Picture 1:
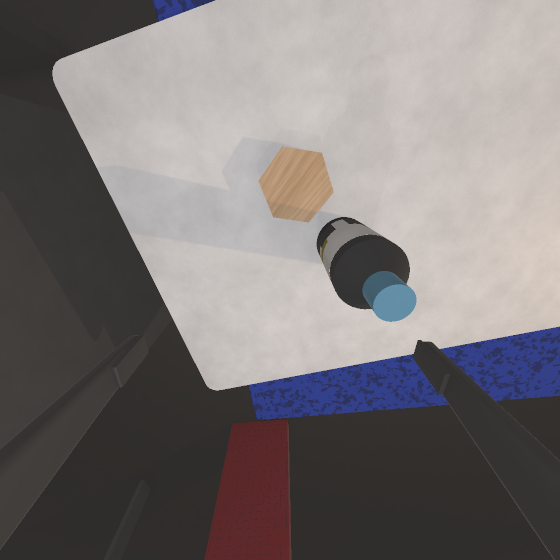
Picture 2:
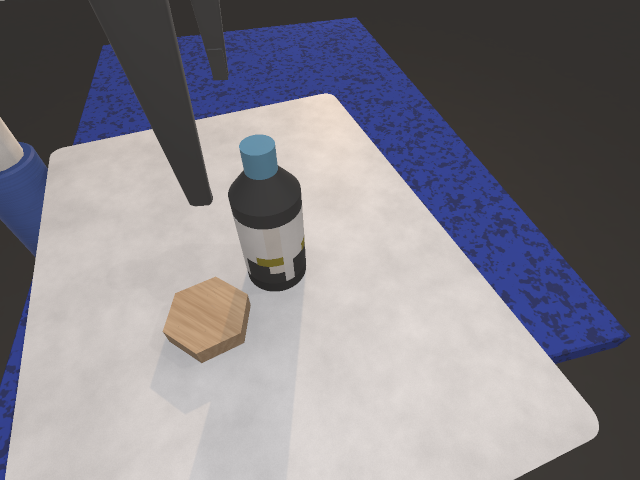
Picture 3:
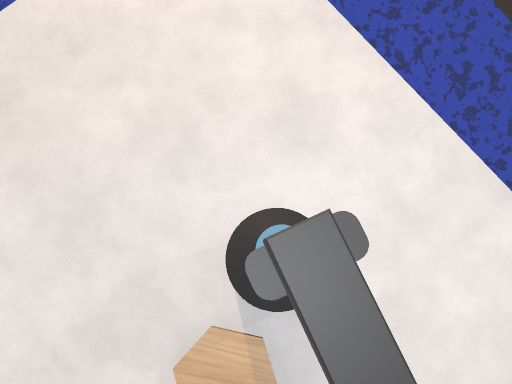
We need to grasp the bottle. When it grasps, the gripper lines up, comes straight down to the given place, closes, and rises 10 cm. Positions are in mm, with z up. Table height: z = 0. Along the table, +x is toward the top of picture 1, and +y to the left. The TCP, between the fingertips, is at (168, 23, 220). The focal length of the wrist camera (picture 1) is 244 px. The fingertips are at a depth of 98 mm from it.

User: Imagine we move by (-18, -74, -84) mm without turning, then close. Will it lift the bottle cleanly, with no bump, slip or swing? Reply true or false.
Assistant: true
